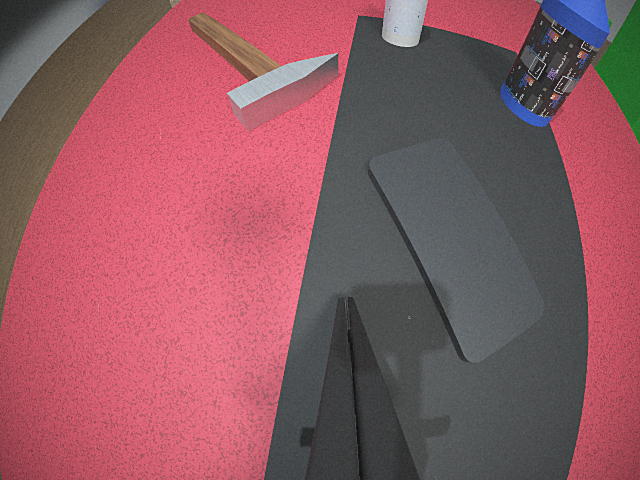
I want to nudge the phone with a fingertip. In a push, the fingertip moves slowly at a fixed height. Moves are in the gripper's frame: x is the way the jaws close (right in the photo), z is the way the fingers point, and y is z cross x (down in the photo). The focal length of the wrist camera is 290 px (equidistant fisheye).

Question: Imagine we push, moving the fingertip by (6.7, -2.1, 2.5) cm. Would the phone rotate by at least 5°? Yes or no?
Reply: No
